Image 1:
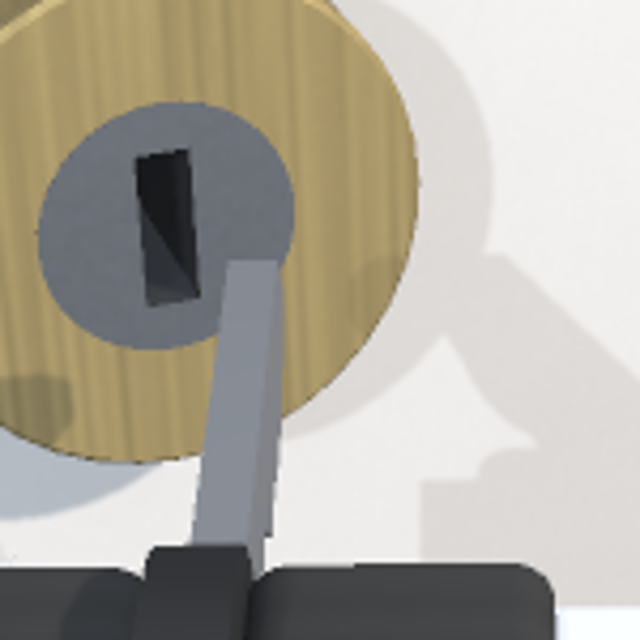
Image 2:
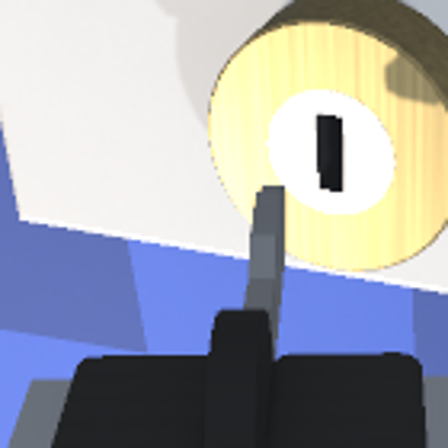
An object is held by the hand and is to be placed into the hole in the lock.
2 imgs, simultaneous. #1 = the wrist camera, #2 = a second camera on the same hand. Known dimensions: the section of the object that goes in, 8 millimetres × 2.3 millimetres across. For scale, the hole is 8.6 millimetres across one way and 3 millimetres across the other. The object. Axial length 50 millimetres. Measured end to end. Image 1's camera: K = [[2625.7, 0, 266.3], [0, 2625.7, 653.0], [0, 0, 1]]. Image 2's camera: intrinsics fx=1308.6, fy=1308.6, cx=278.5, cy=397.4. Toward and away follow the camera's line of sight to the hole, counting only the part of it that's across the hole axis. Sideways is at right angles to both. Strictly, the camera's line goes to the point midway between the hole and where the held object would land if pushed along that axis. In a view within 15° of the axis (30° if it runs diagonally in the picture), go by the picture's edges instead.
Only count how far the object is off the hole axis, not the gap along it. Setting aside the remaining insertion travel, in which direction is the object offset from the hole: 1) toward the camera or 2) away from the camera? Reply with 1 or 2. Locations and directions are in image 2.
2
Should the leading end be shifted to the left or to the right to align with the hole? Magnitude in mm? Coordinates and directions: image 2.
Right, 1.5 mm
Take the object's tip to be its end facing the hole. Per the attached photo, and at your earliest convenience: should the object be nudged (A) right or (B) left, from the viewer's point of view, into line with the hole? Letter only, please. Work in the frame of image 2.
A
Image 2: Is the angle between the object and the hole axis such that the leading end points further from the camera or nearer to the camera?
Further
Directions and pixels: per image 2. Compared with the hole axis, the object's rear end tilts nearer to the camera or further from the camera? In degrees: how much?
Nearer, 13°
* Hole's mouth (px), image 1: [167, 229]
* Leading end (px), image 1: [260, 305]
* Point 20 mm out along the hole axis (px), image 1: [280, 401]
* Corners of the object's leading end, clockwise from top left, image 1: [235, 284], [282, 283], [284, 326], [237, 327]
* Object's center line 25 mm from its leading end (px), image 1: [228, 591]
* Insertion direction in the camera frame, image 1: [-0.29, -0.53, 0.80]
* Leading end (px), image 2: [274, 196]
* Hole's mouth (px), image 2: [330, 153]
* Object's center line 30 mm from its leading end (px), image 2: [253, 370]
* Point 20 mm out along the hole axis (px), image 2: [252, 247]
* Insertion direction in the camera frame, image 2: [0.39, -0.57, 0.73]
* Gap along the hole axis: 10.3 mm
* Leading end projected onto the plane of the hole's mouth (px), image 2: [312, 151]
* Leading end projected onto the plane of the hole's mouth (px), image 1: [203, 222]
